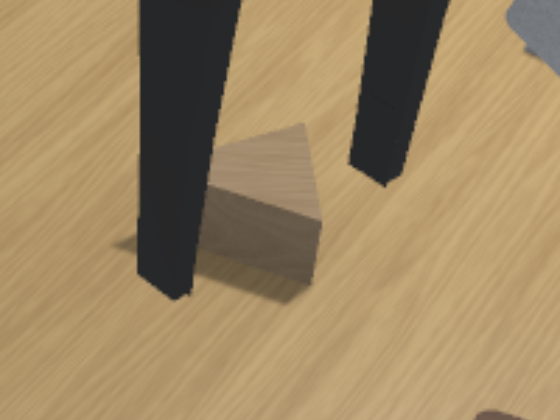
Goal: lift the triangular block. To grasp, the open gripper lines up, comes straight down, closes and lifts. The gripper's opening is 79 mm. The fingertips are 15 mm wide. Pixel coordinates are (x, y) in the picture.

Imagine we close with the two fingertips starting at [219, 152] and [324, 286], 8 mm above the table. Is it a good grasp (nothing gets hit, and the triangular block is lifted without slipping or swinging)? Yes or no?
Yes
